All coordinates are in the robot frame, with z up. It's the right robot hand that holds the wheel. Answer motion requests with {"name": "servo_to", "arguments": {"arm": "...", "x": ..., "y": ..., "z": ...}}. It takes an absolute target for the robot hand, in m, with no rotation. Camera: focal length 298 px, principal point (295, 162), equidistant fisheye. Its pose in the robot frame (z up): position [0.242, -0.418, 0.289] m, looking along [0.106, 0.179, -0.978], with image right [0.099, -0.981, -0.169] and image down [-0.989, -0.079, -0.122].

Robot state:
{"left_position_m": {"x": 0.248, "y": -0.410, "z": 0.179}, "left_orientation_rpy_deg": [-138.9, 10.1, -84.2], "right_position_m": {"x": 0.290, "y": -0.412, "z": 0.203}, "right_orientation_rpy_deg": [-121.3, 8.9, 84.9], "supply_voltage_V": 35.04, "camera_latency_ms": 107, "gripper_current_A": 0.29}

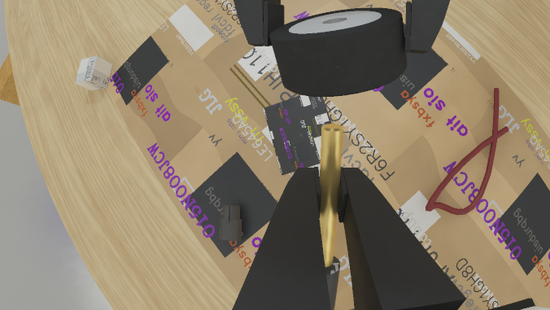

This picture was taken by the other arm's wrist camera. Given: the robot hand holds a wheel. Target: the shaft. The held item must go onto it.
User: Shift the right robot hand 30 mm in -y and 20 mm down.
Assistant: {"name": "servo_to", "arguments": {"arm": "right", "x": 0.290, "y": -0.442, "z": 0.183}}
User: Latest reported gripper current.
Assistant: 0.29 A
